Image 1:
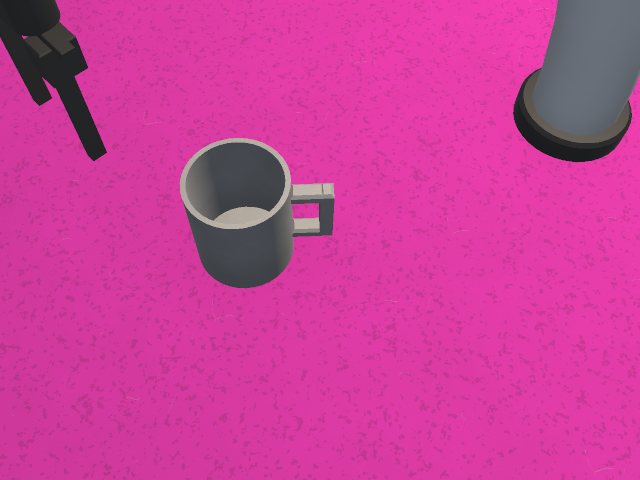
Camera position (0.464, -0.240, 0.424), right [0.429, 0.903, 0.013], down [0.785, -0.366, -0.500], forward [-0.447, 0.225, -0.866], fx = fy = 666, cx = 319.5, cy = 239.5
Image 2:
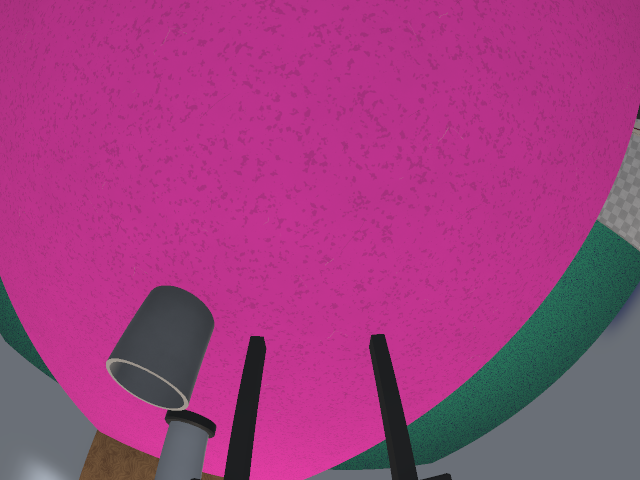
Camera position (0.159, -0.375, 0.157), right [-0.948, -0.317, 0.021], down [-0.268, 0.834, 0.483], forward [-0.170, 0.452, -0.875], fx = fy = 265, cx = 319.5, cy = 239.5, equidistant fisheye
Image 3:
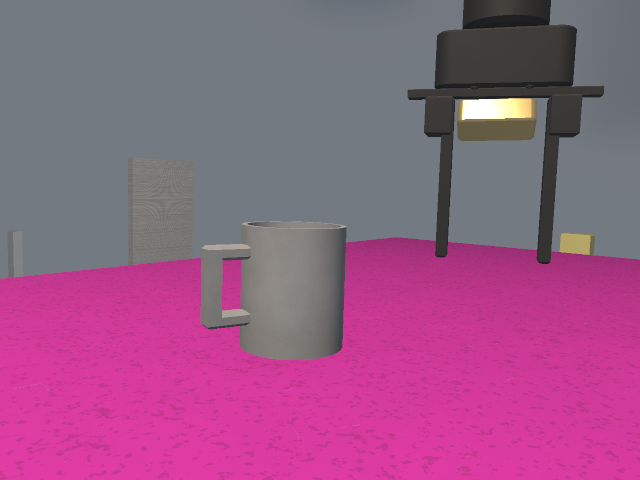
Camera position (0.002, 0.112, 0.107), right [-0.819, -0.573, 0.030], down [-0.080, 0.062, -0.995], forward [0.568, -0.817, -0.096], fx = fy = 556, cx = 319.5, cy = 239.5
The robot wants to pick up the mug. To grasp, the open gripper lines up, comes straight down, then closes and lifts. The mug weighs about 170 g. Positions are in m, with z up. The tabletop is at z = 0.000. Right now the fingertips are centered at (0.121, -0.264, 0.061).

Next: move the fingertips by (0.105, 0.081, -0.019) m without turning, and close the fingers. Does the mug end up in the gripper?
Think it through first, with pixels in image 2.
Open fingertips: (136, 343) and (194, 352)
Their height above the table: 0.042 m
Way in: a finger hits the mug at (183, 397).
Answer: No.

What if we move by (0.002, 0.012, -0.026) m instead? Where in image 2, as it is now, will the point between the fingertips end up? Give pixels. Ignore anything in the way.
(308, 321)

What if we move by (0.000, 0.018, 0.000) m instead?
(307, 359)

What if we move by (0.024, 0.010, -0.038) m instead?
(278, 299)
